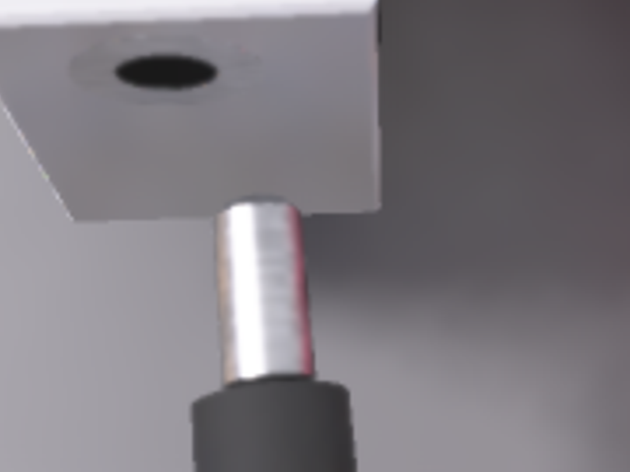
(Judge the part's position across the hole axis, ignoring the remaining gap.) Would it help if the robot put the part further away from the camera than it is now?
No
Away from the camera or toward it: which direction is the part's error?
Away from the camera.
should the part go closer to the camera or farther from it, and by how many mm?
closer to the camera, 10 mm
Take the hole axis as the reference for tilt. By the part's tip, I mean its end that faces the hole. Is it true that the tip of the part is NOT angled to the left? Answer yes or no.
no
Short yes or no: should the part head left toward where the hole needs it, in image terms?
Yes
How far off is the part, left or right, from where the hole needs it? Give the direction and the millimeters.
5 mm right
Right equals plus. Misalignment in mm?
5 mm
